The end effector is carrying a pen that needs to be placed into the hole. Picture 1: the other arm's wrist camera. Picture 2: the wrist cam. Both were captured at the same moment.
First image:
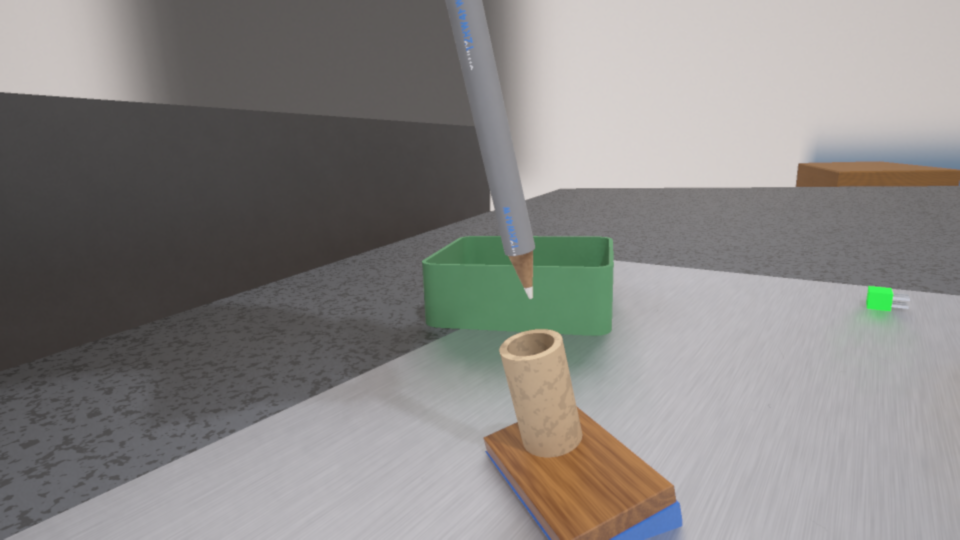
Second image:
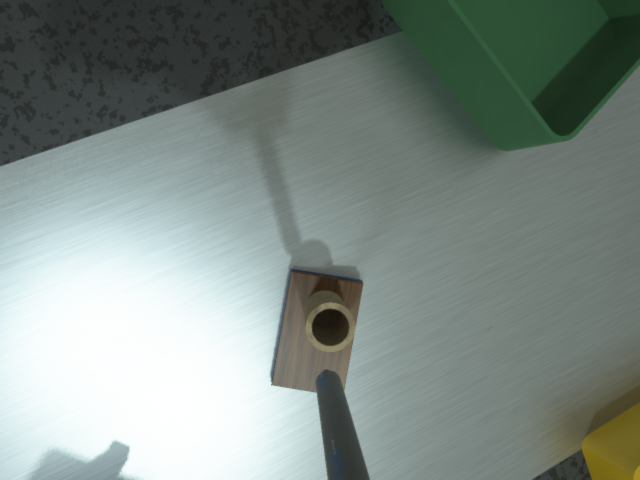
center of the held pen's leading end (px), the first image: (530, 298)
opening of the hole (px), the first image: (530, 344)
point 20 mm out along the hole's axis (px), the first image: (517, 287)
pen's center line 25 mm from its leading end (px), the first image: (512, 215)
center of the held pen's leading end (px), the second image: (325, 369)
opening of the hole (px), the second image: (330, 327)
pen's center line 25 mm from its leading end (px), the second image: (330, 393)
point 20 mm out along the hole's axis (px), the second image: (334, 339)
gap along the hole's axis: 20 mm
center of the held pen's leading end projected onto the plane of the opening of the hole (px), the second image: (322, 354)
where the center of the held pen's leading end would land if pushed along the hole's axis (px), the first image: (544, 358)
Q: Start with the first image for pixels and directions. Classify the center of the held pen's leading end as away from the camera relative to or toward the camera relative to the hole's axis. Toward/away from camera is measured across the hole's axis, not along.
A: toward
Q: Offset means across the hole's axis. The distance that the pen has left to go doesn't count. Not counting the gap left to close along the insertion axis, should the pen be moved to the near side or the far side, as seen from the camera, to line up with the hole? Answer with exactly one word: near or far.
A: far
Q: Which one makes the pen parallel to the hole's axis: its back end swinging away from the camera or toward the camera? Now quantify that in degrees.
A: 0°
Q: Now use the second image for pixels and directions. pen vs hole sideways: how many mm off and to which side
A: 3 mm, left
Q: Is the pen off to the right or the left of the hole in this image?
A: The left
